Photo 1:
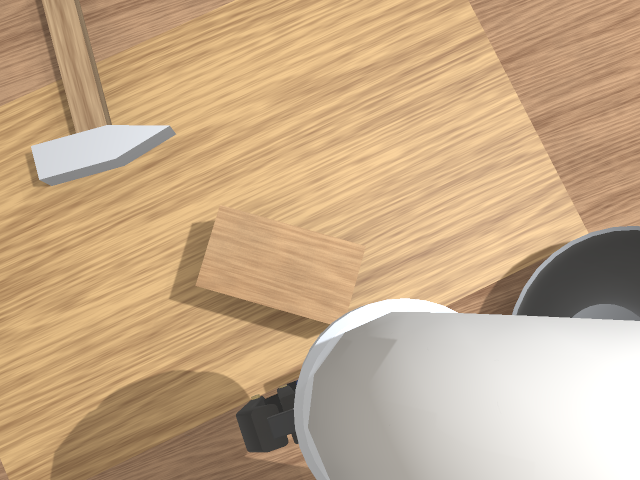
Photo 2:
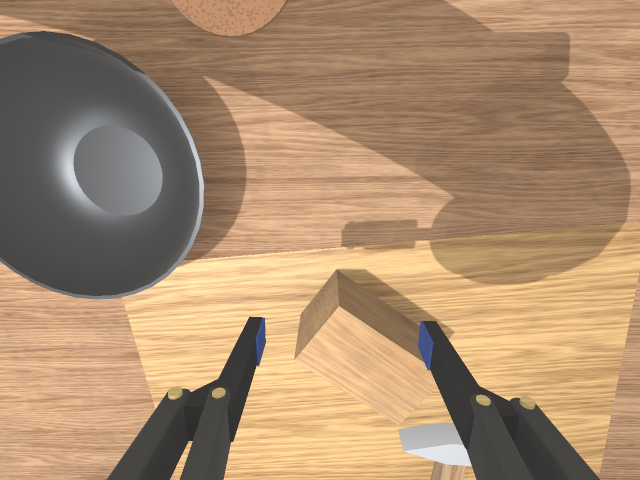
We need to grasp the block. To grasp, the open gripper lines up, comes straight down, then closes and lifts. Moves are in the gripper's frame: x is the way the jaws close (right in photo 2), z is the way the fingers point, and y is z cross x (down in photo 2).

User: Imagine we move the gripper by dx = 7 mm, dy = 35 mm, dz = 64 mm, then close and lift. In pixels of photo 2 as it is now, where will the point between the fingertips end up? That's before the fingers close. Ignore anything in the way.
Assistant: (345, 324)

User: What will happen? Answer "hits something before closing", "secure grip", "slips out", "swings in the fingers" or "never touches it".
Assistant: never touches it
